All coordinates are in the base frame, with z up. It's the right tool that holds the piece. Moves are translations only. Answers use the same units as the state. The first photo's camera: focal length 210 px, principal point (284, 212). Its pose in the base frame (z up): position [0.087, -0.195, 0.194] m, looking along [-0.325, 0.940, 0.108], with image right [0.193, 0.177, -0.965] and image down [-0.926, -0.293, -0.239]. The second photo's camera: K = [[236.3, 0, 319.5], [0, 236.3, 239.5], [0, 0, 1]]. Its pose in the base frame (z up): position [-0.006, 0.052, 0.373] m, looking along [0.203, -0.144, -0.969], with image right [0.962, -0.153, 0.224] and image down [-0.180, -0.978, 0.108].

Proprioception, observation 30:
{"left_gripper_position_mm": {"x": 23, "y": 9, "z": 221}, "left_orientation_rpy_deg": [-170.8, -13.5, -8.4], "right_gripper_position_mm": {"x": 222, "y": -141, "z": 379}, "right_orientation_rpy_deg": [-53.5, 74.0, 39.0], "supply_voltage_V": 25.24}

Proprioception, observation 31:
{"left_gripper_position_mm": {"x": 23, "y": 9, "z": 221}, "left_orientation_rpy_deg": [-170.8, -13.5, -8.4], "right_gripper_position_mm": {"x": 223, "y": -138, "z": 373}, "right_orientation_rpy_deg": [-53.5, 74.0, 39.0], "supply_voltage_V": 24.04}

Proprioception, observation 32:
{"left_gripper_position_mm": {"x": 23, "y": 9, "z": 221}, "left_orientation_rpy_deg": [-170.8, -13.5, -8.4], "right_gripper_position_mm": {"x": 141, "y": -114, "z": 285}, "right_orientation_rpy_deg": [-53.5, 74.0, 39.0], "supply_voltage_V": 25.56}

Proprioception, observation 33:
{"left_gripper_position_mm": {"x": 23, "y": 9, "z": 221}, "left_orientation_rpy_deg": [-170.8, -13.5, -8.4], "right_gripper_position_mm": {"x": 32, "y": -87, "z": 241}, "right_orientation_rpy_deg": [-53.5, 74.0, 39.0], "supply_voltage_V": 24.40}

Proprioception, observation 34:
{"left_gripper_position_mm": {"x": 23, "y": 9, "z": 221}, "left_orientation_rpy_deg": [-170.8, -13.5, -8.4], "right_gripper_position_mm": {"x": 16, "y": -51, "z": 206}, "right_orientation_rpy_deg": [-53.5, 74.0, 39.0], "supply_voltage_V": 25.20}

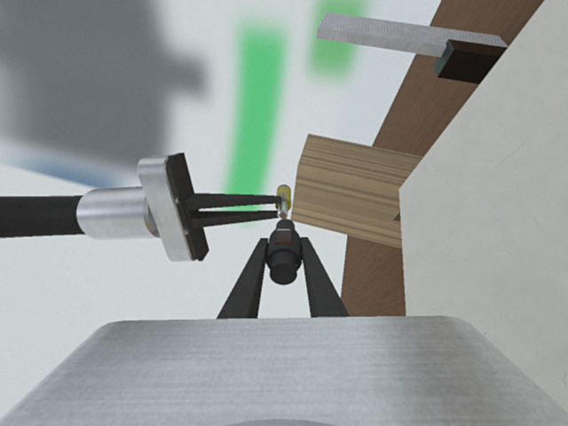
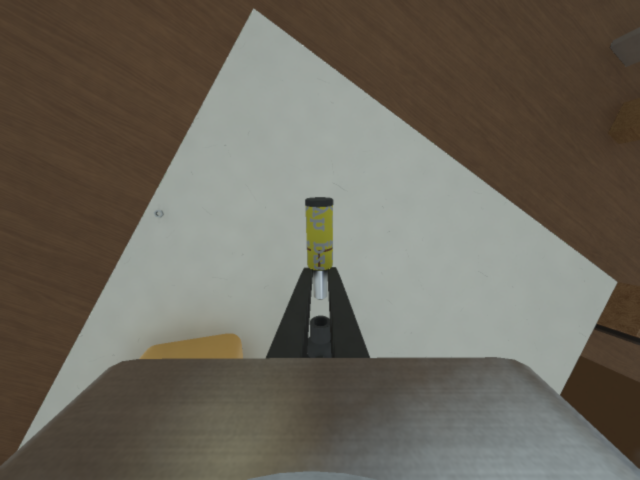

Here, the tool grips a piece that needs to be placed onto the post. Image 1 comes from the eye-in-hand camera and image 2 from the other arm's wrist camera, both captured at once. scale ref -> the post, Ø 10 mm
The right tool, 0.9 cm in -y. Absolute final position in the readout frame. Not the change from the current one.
{"x": 16, "y": -60, "z": 206}

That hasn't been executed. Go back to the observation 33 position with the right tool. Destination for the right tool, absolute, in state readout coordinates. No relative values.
{"x": 32, "y": -87, "z": 241}

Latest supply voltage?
25.20 V

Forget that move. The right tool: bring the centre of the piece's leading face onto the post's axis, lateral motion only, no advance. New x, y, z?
{"x": 16, "y": -51, "z": 209}
